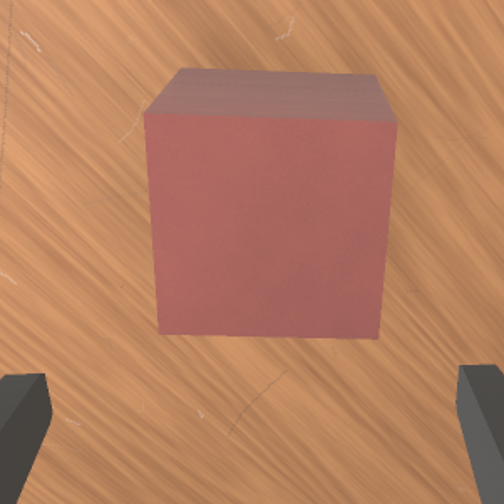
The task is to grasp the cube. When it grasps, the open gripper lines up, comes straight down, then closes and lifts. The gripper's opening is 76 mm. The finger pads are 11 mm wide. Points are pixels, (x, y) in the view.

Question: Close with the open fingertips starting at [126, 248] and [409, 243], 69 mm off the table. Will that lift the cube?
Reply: No
